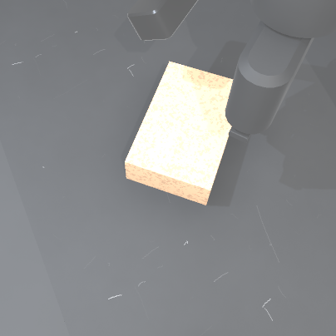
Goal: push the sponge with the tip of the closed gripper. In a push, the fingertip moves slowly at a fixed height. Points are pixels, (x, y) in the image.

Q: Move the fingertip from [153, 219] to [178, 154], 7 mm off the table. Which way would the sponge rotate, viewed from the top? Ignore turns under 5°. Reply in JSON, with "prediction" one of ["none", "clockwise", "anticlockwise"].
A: {"prediction": "none"}
